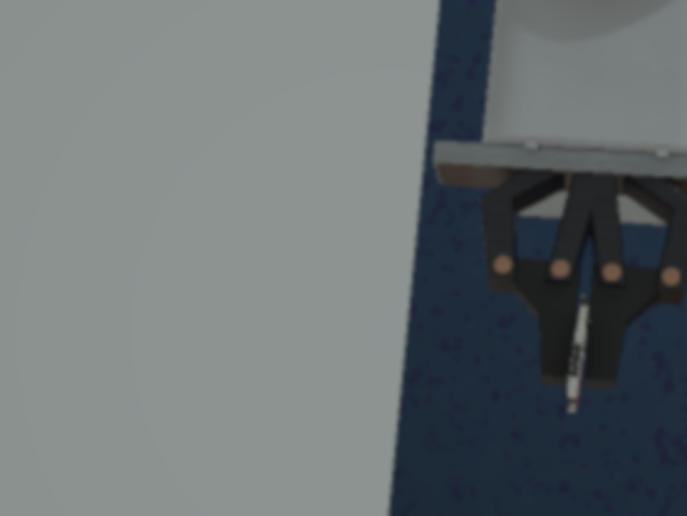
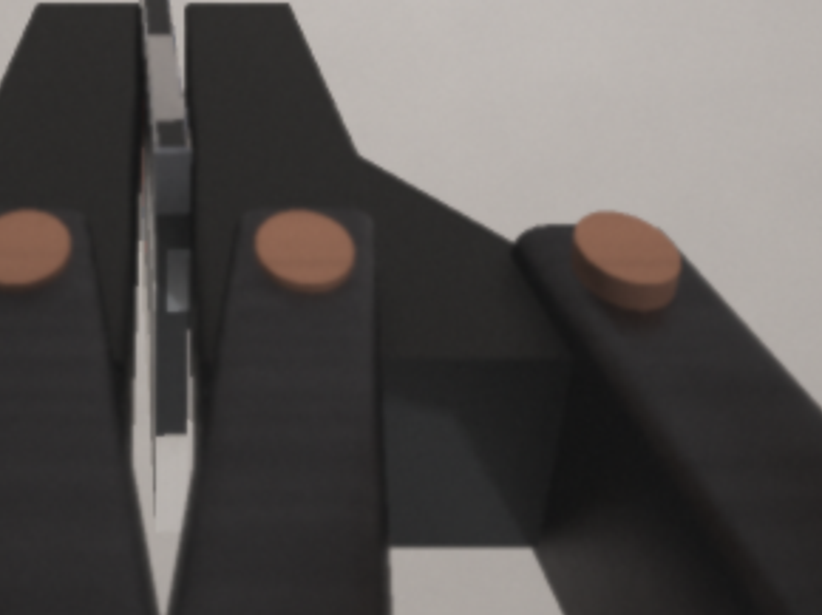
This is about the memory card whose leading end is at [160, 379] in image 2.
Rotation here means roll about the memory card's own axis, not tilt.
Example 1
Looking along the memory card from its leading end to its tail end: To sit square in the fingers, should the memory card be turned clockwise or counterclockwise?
counterclockwise
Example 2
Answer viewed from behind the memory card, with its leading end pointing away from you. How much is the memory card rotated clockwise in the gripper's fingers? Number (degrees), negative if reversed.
-4
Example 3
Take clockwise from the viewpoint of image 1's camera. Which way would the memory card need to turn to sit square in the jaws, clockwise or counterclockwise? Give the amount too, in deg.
counterclockwise, 4 degrees
